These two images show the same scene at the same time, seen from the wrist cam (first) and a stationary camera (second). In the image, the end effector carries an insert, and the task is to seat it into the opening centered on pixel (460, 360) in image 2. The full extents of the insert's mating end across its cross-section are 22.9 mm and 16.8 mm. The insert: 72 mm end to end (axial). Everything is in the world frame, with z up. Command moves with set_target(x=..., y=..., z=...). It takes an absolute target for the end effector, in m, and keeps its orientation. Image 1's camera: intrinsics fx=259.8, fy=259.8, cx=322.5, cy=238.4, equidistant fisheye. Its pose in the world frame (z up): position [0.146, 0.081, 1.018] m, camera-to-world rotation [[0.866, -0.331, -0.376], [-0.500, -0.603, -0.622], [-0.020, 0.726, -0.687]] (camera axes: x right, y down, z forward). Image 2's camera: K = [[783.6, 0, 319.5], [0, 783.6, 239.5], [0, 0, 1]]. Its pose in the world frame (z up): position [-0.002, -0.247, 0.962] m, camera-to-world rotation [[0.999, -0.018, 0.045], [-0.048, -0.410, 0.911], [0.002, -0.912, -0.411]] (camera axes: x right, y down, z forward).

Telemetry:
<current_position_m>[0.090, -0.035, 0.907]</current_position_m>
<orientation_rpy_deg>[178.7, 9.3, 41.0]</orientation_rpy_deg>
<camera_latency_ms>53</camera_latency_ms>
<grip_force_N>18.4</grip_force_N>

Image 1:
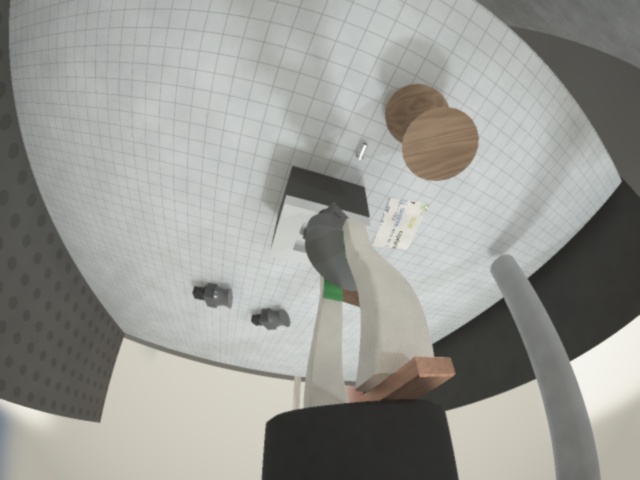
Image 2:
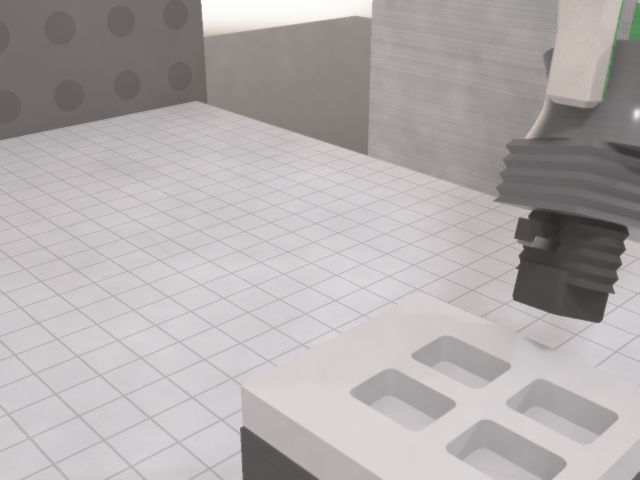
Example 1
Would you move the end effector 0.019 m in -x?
set_target(x=0.071, y=-0.035, z=0.907)
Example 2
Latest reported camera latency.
53 ms
